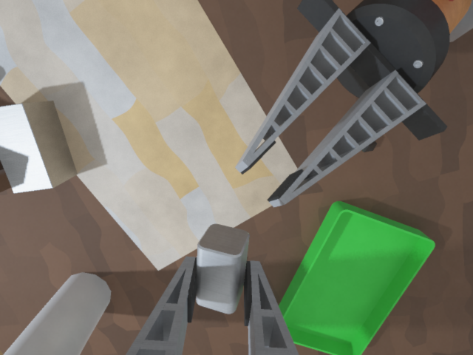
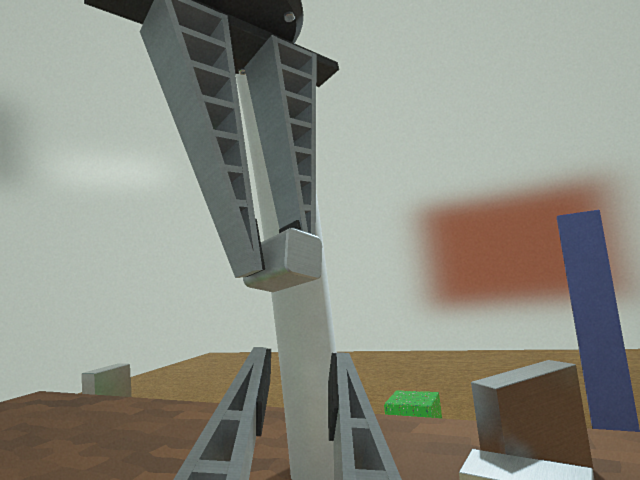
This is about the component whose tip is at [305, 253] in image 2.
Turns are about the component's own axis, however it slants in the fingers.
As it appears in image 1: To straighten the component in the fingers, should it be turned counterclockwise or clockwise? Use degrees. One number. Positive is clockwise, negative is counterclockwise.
-16
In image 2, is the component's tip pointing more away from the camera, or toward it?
toward
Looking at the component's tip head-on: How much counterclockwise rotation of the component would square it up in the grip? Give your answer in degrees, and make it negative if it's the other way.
16
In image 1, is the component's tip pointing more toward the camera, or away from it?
toward
